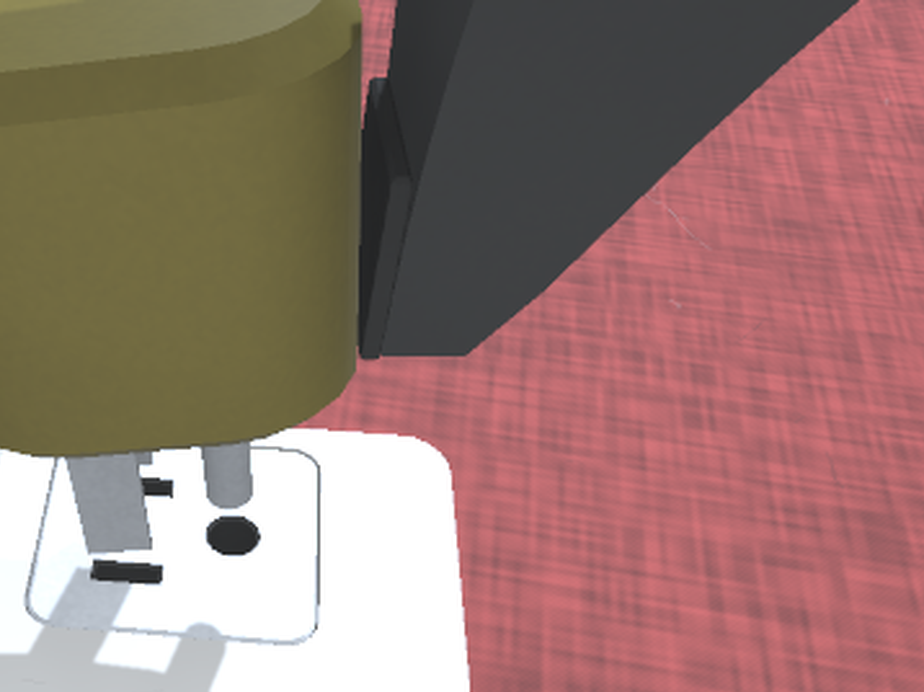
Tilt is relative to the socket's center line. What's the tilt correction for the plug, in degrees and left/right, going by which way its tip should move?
7° left
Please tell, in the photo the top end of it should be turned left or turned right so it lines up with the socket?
right
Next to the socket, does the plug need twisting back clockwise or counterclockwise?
clockwise
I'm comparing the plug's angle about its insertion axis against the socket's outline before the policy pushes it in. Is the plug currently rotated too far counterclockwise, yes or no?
Yes.
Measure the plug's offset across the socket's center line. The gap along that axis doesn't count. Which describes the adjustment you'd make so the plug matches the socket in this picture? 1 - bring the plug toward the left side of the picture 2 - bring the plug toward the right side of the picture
2
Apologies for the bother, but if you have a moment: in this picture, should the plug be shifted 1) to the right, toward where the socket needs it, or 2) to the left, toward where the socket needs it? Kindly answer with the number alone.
1
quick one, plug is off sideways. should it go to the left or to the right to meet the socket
to the right
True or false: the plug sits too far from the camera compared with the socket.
False
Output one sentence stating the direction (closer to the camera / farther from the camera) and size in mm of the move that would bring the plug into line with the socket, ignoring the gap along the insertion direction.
Move it 3.9 mm farther from the camera.
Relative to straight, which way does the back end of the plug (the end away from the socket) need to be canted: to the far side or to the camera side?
Camera side
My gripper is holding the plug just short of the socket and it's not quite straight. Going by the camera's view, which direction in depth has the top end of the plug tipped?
Away from the camera
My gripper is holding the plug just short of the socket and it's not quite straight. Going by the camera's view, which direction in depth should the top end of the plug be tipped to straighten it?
Toward the camera
